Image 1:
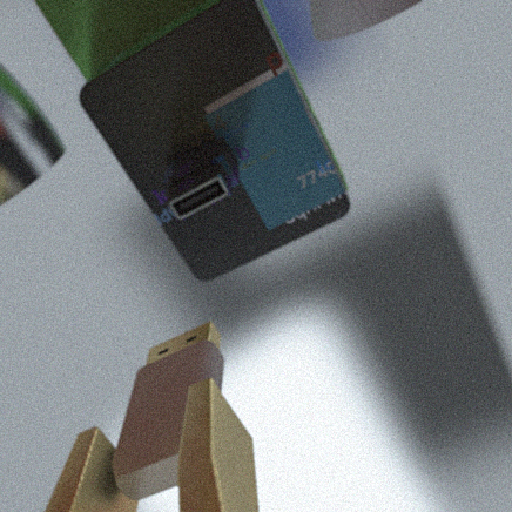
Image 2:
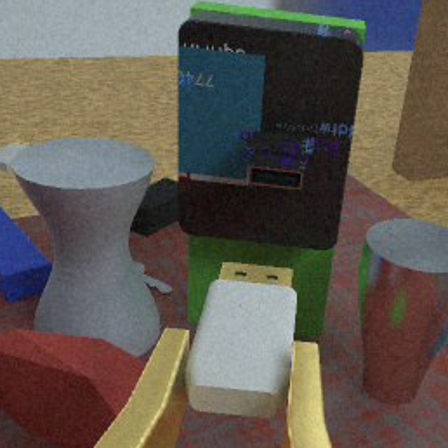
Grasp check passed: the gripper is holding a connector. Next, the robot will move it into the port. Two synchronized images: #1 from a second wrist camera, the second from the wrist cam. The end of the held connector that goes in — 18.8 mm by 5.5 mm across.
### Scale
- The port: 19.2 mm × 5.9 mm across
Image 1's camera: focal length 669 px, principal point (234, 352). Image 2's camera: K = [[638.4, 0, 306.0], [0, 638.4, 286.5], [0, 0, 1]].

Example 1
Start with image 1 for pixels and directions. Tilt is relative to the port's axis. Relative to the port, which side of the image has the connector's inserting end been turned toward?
Right
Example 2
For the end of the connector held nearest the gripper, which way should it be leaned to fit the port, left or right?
right
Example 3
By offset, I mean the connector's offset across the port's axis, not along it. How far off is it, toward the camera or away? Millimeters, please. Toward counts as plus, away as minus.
-5.5 mm
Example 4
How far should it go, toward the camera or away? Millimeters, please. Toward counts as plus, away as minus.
+5.5 mm
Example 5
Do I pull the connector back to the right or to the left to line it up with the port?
left
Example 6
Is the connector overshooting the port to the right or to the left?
right
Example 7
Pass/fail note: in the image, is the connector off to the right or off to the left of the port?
Off to the right
